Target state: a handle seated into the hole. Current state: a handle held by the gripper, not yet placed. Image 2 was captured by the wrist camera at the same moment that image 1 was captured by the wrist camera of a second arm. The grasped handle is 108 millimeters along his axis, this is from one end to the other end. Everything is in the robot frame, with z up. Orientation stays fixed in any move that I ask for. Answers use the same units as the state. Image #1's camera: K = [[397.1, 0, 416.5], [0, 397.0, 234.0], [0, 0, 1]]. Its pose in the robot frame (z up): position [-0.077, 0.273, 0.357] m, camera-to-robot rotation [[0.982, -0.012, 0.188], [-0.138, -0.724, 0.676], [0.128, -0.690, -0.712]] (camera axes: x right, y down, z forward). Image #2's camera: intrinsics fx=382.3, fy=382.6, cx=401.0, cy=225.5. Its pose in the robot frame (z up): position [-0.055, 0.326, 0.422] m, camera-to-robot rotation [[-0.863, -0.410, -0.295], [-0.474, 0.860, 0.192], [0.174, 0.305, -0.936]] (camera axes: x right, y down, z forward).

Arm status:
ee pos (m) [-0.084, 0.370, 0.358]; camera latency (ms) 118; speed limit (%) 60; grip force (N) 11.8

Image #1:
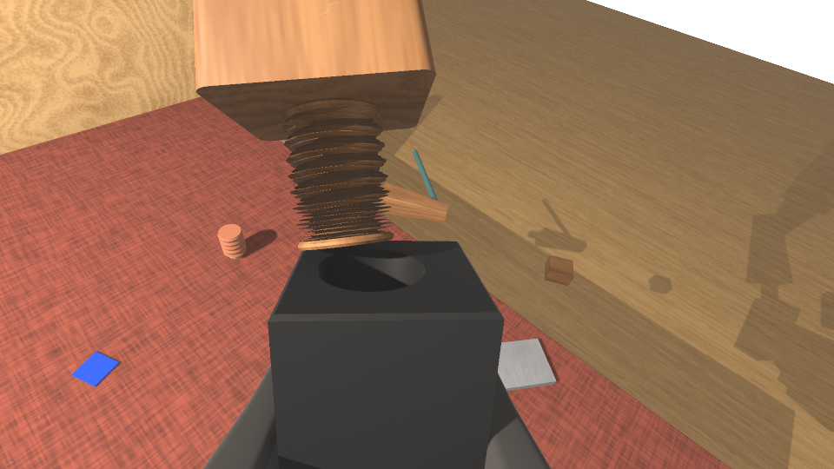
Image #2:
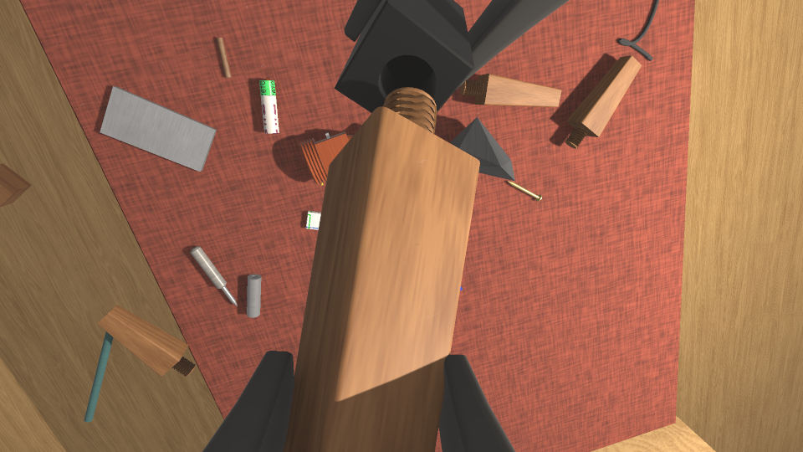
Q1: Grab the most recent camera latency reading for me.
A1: 118 ms

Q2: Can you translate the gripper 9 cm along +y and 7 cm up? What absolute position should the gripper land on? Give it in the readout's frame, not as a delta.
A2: [-0.084, 0.460, 0.428]
